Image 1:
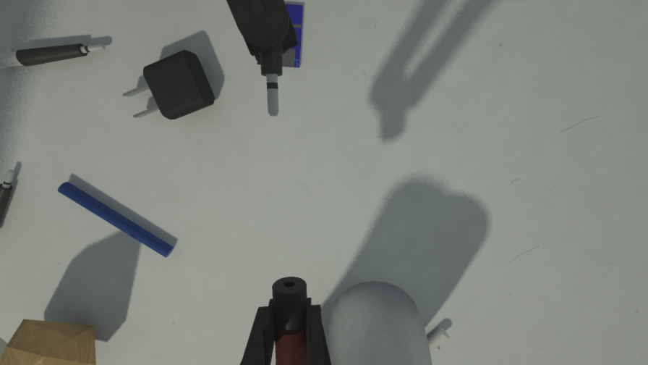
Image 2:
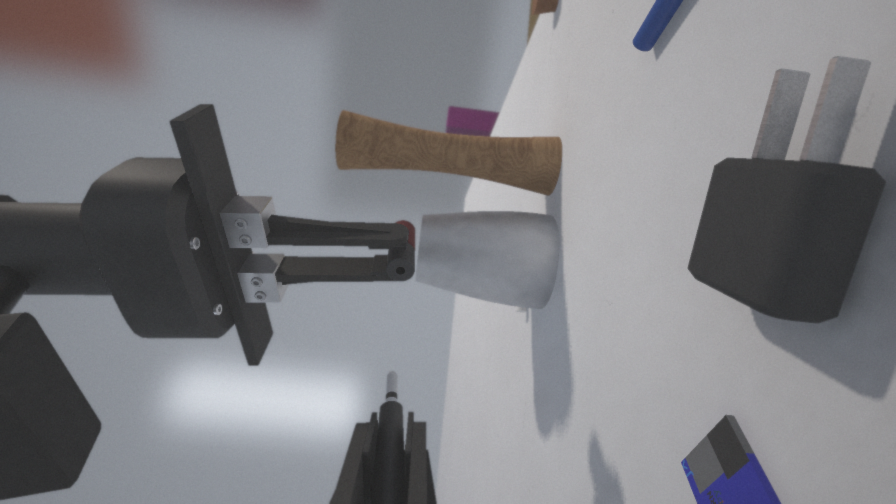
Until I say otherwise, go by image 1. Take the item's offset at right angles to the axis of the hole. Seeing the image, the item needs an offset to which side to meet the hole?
The right
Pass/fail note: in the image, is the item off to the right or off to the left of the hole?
Off to the left
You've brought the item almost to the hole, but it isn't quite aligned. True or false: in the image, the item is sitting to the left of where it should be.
True
